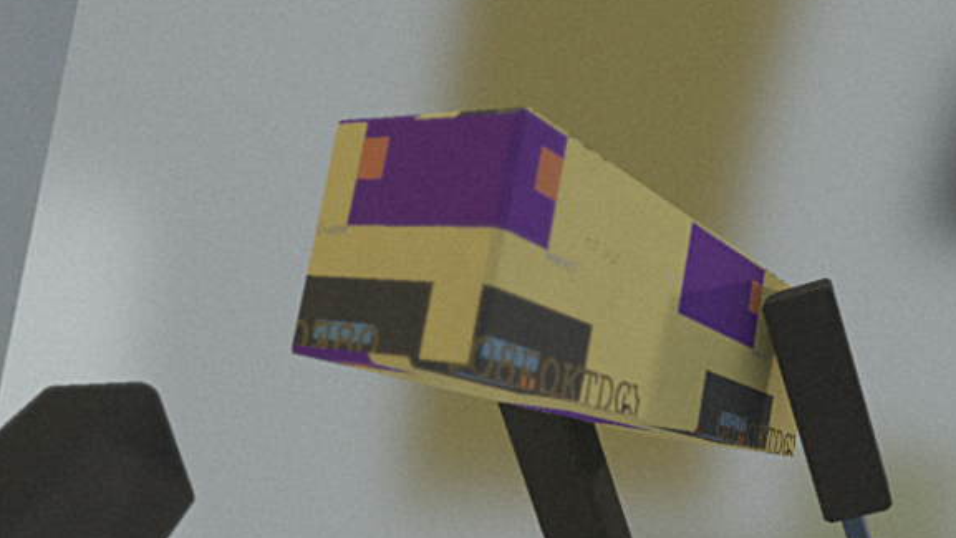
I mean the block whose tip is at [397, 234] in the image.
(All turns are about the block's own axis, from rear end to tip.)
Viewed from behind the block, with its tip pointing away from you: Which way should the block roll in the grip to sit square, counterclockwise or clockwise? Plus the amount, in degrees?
23° clockwise

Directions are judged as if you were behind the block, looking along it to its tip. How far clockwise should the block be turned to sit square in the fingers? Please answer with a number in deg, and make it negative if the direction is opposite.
+23

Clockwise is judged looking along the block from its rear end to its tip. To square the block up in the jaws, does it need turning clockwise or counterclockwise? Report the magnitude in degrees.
23° clockwise

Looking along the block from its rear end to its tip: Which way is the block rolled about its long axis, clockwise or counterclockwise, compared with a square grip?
counterclockwise
